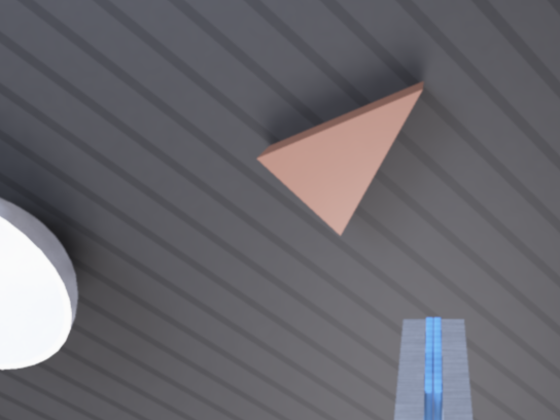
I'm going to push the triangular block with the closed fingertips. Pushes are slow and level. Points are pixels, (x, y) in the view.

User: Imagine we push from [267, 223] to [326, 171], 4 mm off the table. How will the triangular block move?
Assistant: It slides along with almost no turn.
